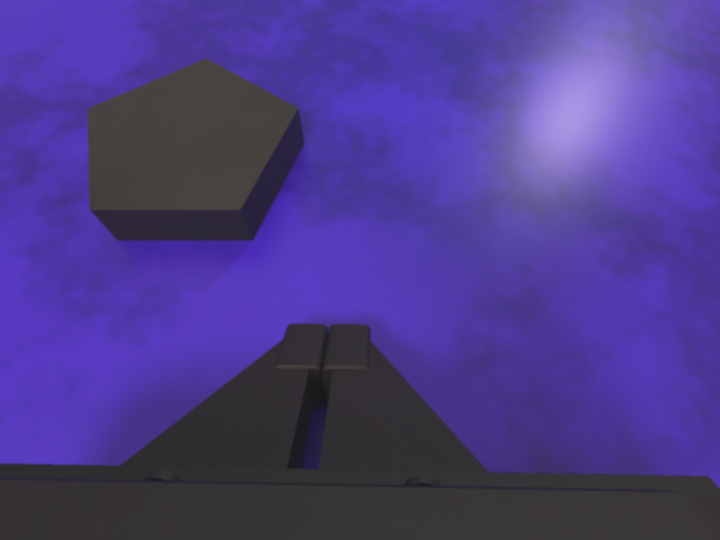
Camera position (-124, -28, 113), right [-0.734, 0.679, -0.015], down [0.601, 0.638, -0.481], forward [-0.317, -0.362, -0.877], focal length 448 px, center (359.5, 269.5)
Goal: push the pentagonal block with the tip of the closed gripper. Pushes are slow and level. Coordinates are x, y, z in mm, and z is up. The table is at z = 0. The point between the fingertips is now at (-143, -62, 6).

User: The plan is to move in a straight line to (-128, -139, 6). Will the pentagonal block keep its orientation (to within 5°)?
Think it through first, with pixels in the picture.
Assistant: The push goes from (329, 343) to (123, 196).
In the picture, it goes mostly left.
The center of mass is at (194, 151).
The push's line passes below the center of mass.
Pushing left, below the center of mass, turns it clockwise.
Answer: No
